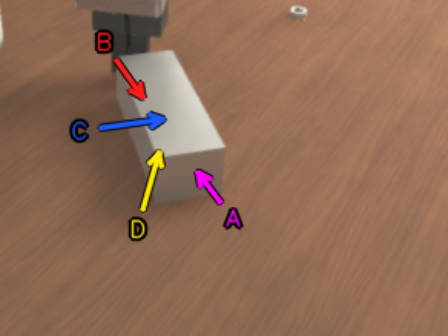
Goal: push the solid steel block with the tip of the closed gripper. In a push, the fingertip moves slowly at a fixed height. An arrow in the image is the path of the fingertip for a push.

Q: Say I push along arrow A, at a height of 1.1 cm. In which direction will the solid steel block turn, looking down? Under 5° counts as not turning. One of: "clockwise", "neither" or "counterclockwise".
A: neither
